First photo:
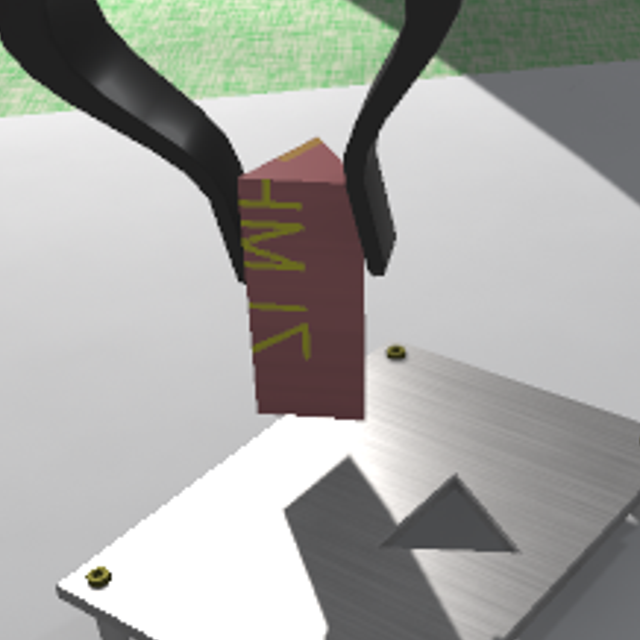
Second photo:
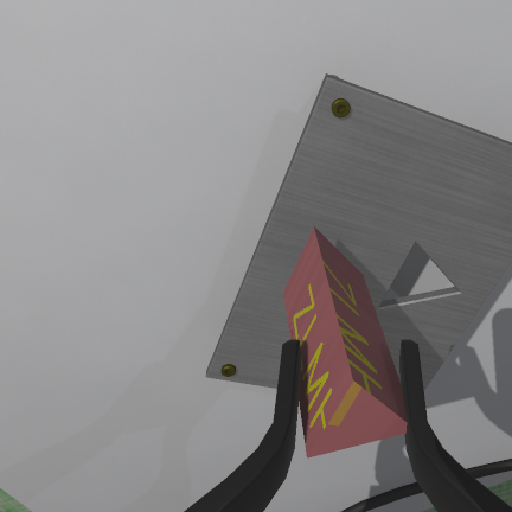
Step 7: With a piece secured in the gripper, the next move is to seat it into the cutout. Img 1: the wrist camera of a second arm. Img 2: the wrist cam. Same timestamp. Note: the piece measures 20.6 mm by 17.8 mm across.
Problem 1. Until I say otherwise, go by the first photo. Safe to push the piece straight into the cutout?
Not yet. Swing the piece's rear end 2 degrees left, pivoting on its leading end. Move the piece 23.6 mm right and 25.5 mm to the near side. Then push it straight in.
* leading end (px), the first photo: (316, 399)
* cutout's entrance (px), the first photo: (449, 522)
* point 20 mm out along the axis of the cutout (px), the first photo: (449, 430)
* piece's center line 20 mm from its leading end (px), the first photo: (312, 305)
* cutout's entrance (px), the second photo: (418, 282)
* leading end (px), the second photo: (320, 264)
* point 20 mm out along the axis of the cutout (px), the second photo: (438, 331)
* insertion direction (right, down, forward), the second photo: [-0.15, -0.51, 0.85]
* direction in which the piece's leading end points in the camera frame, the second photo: [-0.20, -0.51, 0.84]
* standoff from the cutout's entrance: 11.3 mm
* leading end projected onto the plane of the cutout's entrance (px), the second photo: (316, 239)
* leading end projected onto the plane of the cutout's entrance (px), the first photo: (320, 448)
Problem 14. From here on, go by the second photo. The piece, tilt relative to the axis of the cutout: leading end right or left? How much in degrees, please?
2 degrees left
